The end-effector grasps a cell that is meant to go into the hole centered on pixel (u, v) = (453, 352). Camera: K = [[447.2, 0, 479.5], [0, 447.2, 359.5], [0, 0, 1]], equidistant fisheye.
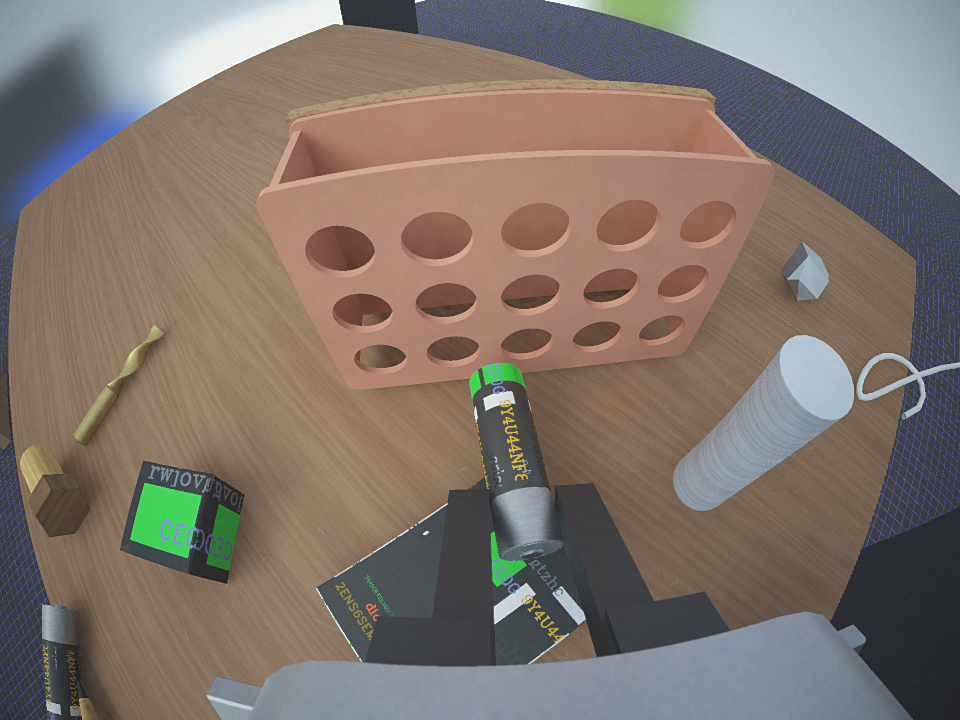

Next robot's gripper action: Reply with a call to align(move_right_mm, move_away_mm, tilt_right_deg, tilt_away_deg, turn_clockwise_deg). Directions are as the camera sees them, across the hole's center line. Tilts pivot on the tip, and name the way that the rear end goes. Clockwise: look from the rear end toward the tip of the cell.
align(-15.5, -3.3, -3, 7, 0)

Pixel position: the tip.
[495, 379]

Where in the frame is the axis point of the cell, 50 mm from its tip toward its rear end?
[520, 495]

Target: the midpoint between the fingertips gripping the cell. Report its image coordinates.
[521, 499]

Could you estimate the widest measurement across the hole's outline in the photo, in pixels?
54 px

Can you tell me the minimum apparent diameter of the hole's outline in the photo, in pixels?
30 px

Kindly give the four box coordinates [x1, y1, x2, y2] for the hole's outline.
[426, 336, 480, 366]

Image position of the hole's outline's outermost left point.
[426, 355]

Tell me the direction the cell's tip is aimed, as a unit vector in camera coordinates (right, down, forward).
[-0.14, -0.76, 0.64]

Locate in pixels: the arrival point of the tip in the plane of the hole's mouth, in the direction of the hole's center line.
[491, 352]

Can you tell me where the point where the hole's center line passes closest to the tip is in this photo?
[455, 379]

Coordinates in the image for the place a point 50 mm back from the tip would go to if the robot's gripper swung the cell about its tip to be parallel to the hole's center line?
[512, 502]
